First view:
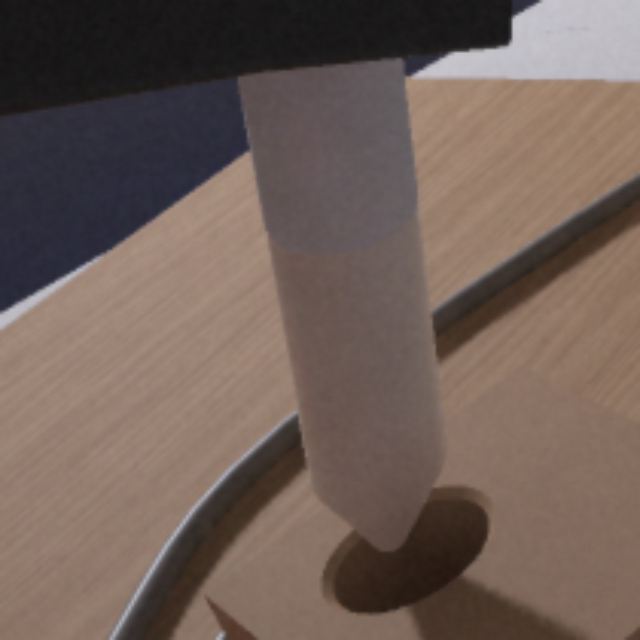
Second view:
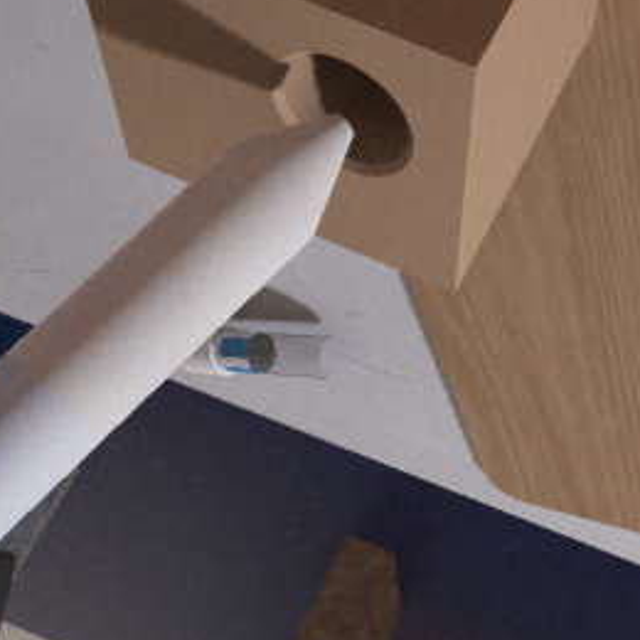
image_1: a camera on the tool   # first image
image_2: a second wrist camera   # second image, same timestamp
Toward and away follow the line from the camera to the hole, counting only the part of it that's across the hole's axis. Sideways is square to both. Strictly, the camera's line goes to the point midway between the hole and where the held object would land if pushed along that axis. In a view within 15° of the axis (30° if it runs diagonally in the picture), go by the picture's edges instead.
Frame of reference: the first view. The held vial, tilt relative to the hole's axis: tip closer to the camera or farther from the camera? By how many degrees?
farther, 15°
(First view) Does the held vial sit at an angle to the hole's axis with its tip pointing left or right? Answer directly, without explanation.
left
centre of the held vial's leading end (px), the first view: (390, 538)
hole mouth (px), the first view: (409, 547)
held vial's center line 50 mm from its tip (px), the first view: (330, 130)
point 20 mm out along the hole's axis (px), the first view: (338, 384)
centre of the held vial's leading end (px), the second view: (342, 125)
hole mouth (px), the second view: (342, 117)
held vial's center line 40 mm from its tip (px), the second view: (65, 387)
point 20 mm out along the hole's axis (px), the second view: (255, 263)
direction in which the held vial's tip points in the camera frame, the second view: [0.67, -0.72, 0.20]
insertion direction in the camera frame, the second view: [0.41, -0.86, 0.31]
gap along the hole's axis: 1.6 mm
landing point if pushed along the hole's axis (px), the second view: (349, 113)
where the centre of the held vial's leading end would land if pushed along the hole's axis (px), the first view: (395, 551)
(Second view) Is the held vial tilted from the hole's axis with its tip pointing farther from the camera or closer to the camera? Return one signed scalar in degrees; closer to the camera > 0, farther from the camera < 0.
11
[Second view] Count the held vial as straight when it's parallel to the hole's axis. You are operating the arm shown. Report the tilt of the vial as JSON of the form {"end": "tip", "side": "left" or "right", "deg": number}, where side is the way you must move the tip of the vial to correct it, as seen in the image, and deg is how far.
{"end": "tip", "side": "left", "deg": 15}
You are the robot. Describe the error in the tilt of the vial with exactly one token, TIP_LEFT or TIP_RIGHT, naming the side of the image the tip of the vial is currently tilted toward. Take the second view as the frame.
TIP_RIGHT
